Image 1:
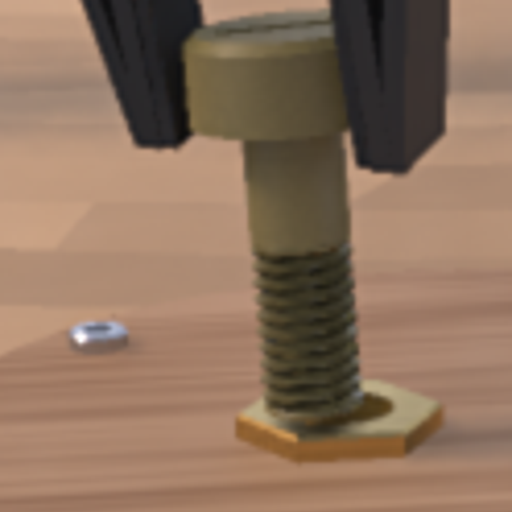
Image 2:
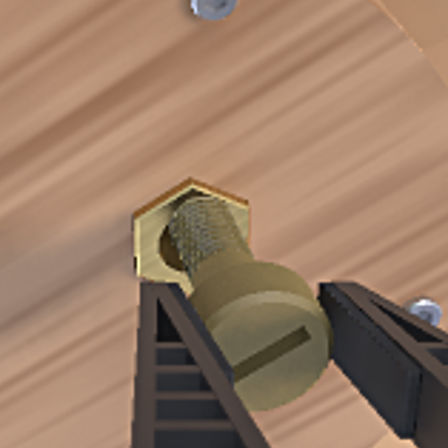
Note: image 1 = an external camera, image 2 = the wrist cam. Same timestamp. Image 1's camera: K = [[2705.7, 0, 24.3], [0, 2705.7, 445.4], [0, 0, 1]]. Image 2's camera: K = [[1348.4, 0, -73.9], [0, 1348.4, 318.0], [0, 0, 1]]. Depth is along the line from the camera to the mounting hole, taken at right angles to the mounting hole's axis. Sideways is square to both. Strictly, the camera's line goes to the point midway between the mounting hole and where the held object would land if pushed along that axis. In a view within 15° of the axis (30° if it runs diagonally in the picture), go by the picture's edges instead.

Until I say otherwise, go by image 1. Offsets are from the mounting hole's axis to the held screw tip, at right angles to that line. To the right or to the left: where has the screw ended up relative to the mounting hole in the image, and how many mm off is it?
To the left, 2.5 mm
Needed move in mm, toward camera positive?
-3.5 mm
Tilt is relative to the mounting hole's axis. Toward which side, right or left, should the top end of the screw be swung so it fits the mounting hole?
right
